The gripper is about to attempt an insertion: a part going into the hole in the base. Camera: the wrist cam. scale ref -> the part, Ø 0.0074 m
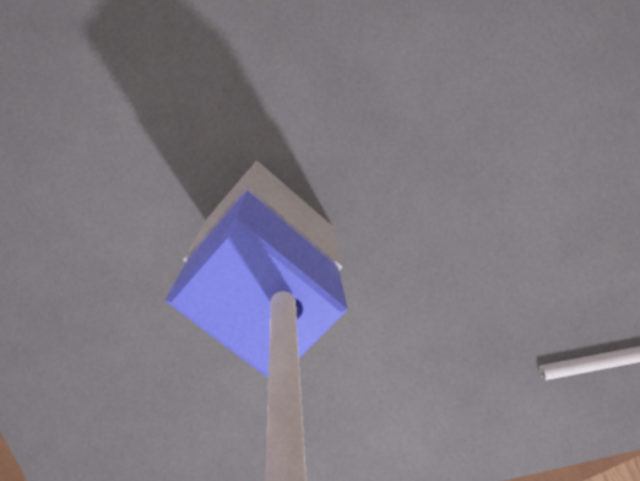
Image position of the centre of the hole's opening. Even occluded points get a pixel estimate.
(290, 309)
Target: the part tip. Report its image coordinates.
(283, 302)
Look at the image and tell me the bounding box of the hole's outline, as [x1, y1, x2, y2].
[277, 297, 303, 321]
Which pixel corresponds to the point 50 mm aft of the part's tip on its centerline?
(284, 410)
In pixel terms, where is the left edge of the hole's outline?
(277, 308)
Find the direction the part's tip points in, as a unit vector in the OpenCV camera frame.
[-0.03, -0.40, 0.92]
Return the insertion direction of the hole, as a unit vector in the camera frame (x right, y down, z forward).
[-0.01, -0.34, 0.94]
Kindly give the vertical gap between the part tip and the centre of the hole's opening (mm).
1.9 mm
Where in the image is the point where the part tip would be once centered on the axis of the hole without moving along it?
(290, 311)
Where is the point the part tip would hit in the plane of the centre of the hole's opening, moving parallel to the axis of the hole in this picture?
(283, 300)
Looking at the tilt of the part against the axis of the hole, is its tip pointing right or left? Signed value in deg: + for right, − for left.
-2
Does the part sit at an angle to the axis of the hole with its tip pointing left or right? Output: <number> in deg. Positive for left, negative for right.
2
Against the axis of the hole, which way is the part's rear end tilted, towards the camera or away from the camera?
away
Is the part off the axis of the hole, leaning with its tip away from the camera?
no
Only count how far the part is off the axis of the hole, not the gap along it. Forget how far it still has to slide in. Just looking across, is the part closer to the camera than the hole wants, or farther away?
closer
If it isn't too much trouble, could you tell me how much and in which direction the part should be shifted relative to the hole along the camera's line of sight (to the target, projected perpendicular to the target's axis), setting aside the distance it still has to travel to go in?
3.0 mm away from the camera
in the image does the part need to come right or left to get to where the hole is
right
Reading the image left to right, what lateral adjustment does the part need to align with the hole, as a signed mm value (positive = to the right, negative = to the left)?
+2.2 mm
